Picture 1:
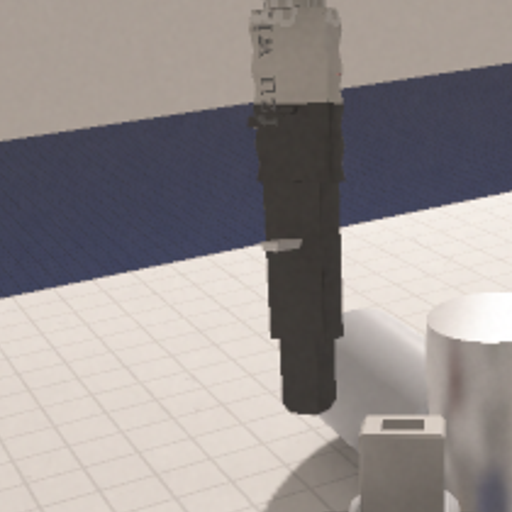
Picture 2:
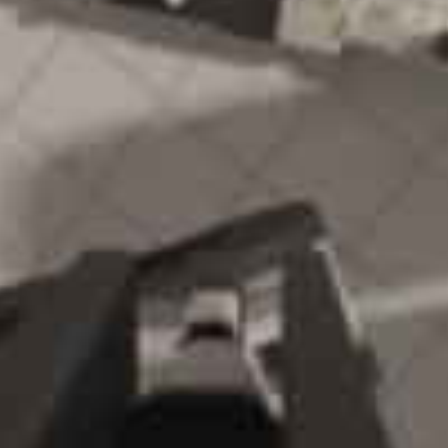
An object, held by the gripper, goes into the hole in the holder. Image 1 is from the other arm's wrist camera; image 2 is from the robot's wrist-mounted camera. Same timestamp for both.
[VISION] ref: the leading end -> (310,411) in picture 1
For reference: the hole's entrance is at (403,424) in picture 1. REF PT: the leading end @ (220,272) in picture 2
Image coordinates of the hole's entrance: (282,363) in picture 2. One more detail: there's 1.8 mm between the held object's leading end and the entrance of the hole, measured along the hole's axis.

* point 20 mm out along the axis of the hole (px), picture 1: (400,217)
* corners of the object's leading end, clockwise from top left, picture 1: (289,413), (303,407), (329,409), (316,415)
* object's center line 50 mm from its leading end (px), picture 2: (204,439)
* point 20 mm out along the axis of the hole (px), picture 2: (285,428)
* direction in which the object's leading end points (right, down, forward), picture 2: [-0.01, -0.20, 0.98]
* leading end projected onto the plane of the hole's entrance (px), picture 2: (220,268)
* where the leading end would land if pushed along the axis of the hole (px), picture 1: (310,428)
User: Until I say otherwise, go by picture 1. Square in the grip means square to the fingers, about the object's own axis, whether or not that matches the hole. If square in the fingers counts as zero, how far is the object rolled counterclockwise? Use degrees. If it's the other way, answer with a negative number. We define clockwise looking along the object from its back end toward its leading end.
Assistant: 0.0
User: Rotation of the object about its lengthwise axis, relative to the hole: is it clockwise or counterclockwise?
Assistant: clockwise
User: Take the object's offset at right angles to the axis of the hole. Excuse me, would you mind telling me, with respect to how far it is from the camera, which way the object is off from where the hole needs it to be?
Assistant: Too near the camera
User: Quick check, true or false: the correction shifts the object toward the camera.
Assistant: False
